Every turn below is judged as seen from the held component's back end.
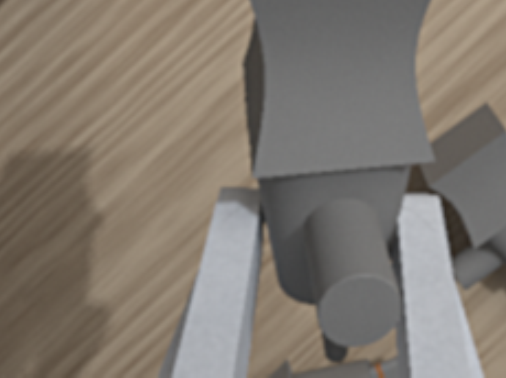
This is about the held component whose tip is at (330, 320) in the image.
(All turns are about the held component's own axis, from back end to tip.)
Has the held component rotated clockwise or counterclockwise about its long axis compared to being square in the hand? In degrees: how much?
9° counterclockwise

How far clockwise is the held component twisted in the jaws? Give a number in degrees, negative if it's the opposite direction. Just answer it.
-9
